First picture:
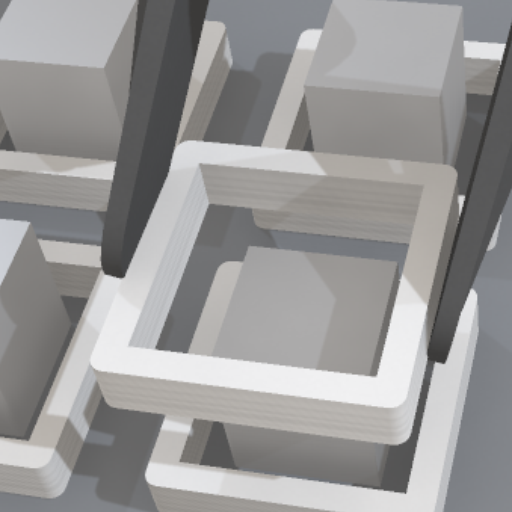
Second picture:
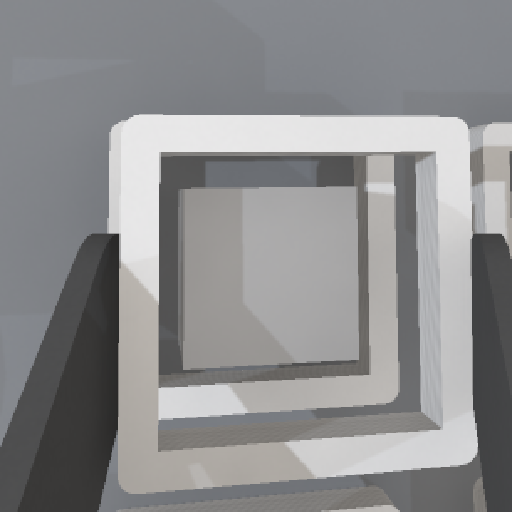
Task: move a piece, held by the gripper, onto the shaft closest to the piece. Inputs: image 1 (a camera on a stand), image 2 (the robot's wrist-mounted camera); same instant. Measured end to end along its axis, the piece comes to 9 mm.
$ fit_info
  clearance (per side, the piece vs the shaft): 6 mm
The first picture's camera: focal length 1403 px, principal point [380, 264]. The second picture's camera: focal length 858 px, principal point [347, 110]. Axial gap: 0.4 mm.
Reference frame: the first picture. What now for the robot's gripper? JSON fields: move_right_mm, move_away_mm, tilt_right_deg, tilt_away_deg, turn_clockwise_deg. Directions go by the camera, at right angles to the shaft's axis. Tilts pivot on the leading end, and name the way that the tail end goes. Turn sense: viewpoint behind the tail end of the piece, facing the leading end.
{"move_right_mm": 1.9, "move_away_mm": -2.5, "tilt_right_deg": 0, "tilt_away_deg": 0, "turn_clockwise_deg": 0}
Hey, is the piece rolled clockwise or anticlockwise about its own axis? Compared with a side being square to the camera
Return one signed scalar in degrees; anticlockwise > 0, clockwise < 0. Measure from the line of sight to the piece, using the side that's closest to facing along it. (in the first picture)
-23
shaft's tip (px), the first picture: [304, 313]
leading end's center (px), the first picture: [289, 302]
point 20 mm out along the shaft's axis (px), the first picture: [288, 226]
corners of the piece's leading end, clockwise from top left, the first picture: [189, 179], [461, 207], [408, 448], [101, 407]
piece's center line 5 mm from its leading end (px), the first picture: [285, 281]
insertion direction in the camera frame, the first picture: [0.07, 0.64, 0.77]
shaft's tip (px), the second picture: [272, 275]
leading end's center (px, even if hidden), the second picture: [292, 286]
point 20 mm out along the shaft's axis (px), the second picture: [296, 291]
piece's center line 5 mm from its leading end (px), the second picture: [298, 290]
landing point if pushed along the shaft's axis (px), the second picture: [292, 285]
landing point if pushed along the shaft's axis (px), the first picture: [289, 304]
